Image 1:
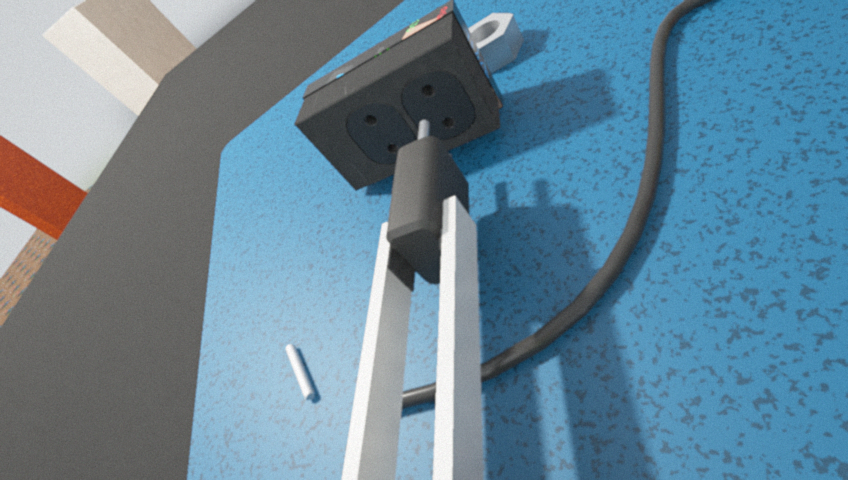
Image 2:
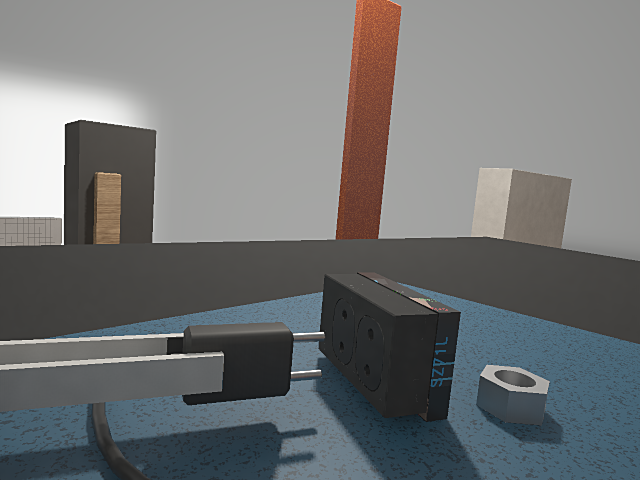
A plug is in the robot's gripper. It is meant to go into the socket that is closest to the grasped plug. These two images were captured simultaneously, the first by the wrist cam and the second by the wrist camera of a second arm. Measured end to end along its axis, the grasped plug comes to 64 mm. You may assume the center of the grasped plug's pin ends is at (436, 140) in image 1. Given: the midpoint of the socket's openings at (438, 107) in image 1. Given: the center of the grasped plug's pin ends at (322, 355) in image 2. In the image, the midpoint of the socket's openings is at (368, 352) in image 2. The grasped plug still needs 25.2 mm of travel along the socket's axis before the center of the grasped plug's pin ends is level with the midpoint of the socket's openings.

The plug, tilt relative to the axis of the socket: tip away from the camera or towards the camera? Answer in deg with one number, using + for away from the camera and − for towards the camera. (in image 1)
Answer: 0.0

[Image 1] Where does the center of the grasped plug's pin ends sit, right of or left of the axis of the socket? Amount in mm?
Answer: left, 0.2 mm

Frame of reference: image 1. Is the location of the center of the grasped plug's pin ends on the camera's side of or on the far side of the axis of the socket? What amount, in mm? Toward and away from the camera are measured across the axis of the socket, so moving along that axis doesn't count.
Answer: far side, 0.1 mm
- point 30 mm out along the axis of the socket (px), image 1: (436, 147)
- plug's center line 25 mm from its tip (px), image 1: (433, 179)
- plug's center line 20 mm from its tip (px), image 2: (282, 358)
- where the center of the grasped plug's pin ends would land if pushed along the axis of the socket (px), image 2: (368, 352)
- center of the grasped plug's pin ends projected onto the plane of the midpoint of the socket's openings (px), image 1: (438, 107)
